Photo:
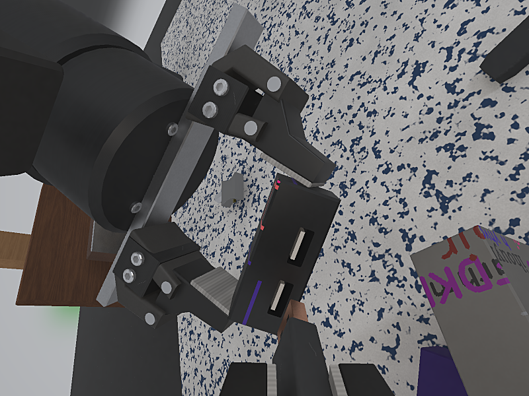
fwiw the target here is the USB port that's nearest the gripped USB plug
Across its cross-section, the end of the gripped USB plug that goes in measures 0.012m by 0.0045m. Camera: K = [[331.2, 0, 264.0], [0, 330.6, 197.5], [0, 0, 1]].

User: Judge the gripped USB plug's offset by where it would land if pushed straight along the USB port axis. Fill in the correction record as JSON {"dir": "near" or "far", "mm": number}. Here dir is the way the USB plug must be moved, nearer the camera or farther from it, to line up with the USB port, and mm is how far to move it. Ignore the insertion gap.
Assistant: {"dir": "near", "mm": 2.6}
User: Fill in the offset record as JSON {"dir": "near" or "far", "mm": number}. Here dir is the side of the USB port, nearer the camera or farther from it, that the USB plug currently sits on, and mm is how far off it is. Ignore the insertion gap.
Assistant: {"dir": "far", "mm": 2.6}
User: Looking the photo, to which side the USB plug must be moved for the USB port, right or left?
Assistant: Left
